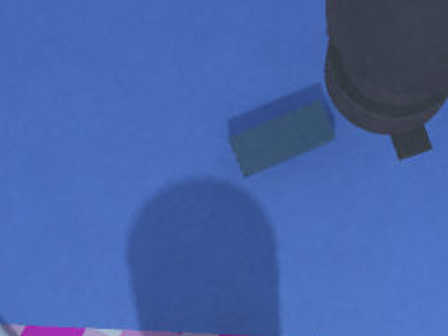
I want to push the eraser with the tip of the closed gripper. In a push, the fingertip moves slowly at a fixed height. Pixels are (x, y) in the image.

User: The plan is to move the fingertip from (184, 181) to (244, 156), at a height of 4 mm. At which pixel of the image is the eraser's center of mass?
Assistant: (281, 139)

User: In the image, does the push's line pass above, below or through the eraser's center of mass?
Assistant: Through it

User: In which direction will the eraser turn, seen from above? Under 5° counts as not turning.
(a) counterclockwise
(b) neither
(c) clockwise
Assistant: b
